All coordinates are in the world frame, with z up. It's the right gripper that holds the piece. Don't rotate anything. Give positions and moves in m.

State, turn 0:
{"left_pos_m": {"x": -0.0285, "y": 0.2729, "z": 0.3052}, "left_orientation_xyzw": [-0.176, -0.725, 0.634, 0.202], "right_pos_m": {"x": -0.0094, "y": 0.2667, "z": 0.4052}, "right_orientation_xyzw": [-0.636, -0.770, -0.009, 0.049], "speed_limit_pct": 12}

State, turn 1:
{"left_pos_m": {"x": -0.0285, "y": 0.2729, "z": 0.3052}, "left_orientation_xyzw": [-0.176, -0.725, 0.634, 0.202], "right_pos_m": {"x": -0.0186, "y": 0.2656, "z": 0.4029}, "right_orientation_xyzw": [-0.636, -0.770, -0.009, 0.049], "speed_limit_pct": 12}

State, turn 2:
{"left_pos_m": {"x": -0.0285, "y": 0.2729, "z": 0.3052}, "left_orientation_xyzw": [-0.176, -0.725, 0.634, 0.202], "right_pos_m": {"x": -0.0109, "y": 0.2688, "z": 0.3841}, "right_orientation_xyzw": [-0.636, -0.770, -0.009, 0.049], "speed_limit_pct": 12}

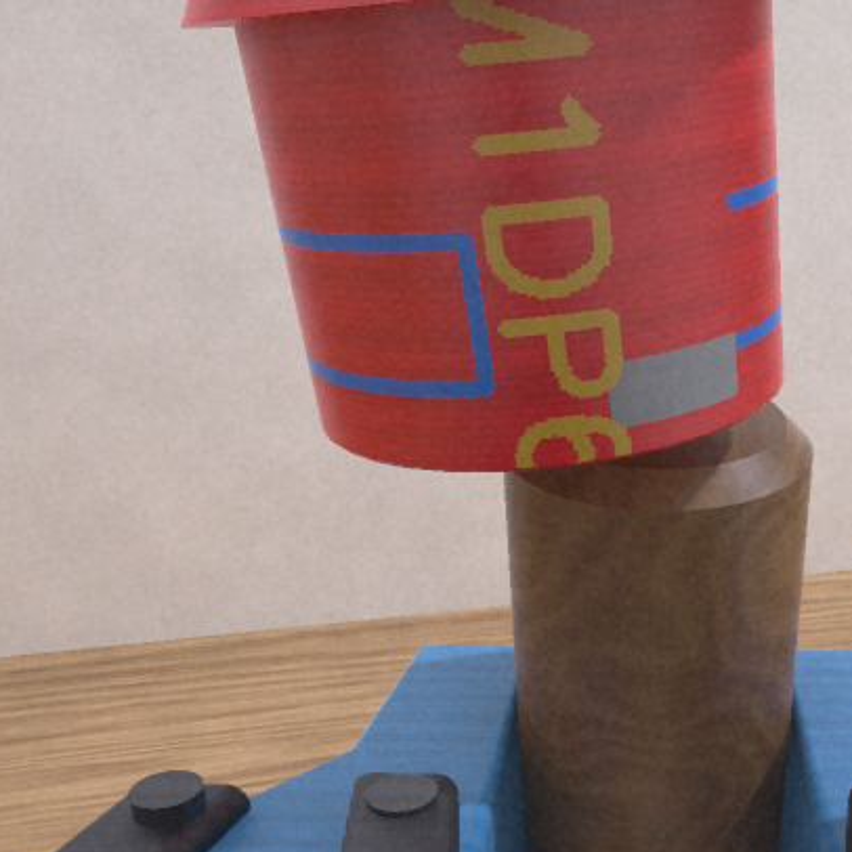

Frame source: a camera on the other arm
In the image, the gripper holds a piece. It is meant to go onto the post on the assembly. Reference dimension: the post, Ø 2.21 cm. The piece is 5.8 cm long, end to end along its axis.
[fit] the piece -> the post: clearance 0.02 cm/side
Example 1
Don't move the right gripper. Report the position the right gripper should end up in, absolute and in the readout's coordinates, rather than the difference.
{"x": -0.0109, "y": 0.2688, "z": 0.3841}
